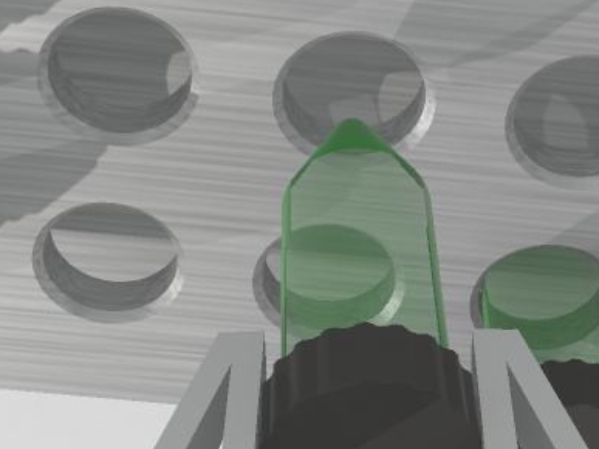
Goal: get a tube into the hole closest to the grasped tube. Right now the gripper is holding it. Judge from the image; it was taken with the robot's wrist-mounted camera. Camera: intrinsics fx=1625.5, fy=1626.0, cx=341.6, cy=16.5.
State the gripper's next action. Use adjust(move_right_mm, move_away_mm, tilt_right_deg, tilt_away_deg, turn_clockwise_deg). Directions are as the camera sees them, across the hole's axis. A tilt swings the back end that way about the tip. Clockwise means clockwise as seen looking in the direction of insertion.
adjust(0.2, 0.4, -2, -1, 0)
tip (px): [352, 132]
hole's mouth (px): [353, 101]
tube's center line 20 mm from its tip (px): [358, 246]
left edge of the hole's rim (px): [281, 101]
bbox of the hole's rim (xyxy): [282, 39, 426, 160]
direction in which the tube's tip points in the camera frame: [-0.03, -0.51, 0.86]
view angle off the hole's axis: 33°
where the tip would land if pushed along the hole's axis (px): [352, 98]
